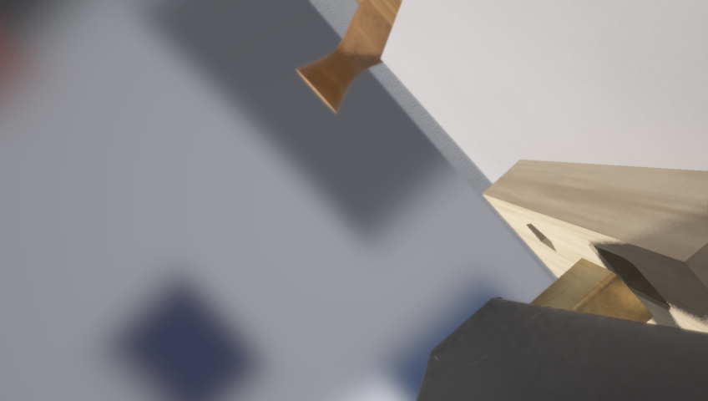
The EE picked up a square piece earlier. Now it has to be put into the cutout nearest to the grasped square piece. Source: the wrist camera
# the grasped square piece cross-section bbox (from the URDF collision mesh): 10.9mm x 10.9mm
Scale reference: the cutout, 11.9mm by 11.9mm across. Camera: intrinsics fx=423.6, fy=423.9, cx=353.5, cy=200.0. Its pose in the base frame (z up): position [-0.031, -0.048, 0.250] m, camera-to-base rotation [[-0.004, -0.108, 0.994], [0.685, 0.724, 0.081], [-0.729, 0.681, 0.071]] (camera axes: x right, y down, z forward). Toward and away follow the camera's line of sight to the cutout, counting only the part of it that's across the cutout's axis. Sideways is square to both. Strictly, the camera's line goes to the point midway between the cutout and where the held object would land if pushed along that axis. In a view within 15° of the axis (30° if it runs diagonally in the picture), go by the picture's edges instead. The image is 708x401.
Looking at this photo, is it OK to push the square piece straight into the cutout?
Yes. It's lined up and straight, so guide it straight in.

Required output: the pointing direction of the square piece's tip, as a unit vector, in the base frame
[0.00, 0.00, -1.00]

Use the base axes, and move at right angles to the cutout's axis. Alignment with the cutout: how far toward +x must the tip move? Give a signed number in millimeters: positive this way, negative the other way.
0

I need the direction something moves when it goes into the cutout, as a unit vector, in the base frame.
[0.00, 0.00, -1.00]

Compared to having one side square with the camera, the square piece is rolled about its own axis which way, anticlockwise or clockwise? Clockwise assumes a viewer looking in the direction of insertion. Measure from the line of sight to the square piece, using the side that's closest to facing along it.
clockwise
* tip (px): (615, 285)
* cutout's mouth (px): (628, 276)
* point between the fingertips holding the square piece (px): (504, 369)
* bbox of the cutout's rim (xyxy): [588, 244, 673, 312]
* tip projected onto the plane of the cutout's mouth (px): (626, 275)
